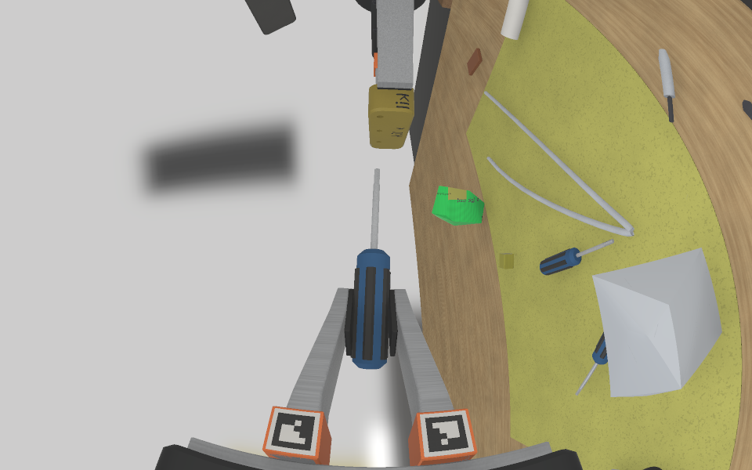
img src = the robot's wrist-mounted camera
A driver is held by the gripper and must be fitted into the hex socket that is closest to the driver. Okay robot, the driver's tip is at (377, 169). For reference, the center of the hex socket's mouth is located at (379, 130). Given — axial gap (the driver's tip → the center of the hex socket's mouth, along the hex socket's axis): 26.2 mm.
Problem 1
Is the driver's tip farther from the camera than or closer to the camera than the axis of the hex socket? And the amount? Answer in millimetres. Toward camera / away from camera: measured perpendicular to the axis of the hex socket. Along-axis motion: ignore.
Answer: closer, 5.6 mm
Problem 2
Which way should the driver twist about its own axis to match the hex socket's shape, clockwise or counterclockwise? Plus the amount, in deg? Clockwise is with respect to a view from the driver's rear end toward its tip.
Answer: Can't tell exactly from this view: probably between 19° clockwise and 54° counterclockwise. A closer look or another angle would help.
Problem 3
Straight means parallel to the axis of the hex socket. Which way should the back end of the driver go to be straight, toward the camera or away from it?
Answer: Away from the camera, by 19°.
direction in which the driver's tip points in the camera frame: [0.04, -0.95, 0.31]
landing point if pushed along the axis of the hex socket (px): (378, 127)
